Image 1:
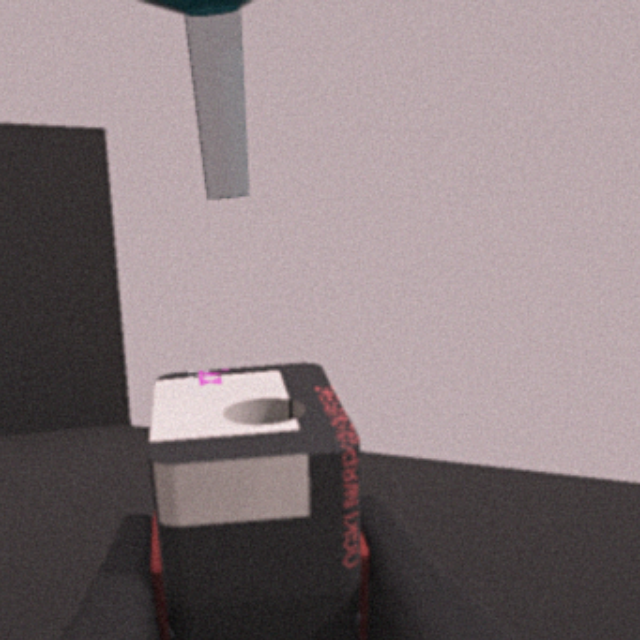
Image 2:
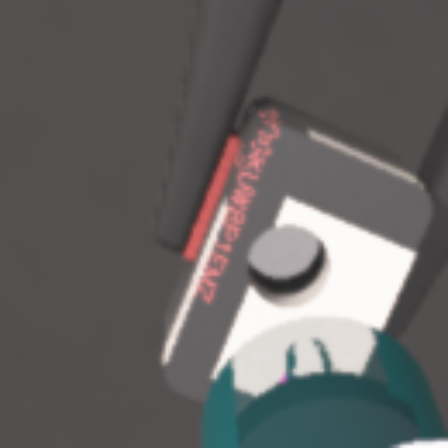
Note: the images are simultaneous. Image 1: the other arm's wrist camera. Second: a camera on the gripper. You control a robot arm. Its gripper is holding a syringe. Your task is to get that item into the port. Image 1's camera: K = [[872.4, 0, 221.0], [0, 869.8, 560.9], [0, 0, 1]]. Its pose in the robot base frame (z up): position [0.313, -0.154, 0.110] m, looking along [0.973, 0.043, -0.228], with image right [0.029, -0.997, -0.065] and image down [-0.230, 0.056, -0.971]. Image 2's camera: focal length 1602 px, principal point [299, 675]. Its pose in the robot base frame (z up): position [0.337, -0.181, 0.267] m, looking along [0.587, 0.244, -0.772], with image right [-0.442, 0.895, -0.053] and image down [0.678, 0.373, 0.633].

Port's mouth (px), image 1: [263, 410]
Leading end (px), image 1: [228, 197]
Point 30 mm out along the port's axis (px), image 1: [248, 101]
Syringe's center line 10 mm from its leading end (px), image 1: [218, 86]
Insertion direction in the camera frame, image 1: [0.07, 0.88, 0.47]
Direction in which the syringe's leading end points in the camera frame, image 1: [0.09, 0.91, 0.41]
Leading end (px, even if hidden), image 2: [306, 358]
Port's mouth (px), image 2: [289, 266]
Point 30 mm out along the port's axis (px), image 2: [308, 333]
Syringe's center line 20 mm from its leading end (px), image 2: [320, 433]
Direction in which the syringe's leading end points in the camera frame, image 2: [-0.06, -0.50, 0.86]
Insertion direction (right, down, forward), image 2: [-0.06, -0.43, 0.90]
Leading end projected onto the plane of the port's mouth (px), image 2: [293, 308]
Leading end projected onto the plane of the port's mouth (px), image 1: [240, 401]
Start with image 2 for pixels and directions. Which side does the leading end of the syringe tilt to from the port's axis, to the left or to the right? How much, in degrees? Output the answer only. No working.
Right, 1°
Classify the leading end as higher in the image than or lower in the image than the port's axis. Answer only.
Lower
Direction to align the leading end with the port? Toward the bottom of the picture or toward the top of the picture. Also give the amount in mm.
Up, 5 mm
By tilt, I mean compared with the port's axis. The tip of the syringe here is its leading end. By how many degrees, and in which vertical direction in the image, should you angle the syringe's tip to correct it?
4° down
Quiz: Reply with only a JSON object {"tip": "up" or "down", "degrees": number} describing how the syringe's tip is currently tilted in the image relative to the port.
{"tip": "up", "degrees": 4}
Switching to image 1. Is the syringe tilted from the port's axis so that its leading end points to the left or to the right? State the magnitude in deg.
Right, 1°
